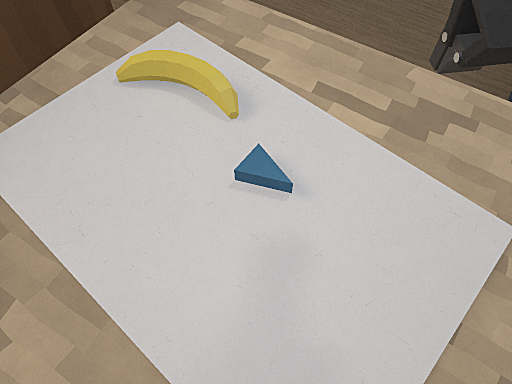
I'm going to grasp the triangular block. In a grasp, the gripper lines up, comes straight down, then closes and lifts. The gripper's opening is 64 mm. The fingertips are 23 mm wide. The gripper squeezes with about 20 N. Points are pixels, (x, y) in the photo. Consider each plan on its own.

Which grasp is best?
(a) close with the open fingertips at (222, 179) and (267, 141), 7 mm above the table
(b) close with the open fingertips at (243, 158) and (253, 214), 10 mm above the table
(a)

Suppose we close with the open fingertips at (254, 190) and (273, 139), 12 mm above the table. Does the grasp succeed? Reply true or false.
true

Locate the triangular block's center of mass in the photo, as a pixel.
(261, 170)
